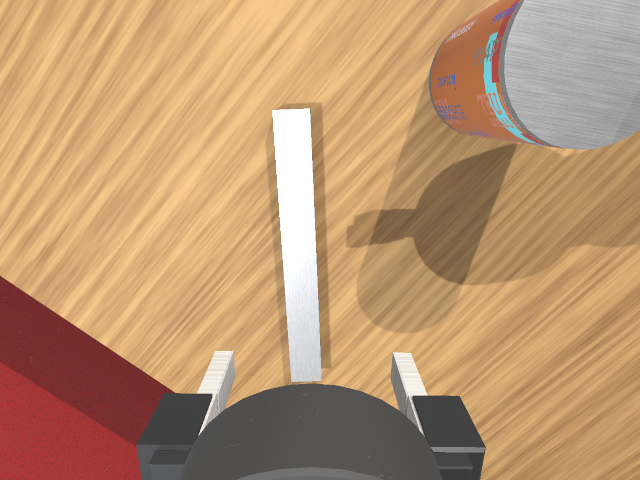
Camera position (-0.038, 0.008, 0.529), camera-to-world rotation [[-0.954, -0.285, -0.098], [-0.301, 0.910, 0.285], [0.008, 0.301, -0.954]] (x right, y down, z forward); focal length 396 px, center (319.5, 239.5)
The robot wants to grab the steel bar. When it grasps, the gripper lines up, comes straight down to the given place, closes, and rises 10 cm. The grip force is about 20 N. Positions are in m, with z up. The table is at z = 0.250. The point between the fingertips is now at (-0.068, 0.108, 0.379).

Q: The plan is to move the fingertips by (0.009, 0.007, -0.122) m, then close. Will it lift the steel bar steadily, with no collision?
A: Yes

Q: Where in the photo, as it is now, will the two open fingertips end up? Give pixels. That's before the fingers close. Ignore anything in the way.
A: (253, 269) and (346, 270)

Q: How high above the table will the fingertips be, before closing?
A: 0.008 m

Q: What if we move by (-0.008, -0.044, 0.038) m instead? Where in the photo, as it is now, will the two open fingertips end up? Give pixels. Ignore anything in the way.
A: (268, 329) and (484, 331)

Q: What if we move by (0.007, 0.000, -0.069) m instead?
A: (246, 292) and (360, 293)
